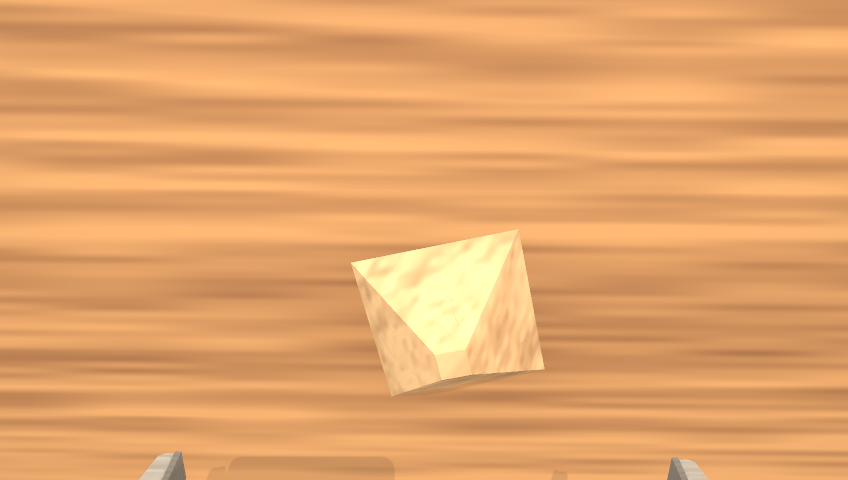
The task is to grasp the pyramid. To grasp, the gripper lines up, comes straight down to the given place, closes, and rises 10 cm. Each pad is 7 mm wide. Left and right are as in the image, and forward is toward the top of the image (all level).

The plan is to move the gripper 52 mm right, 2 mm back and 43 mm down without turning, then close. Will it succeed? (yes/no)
no
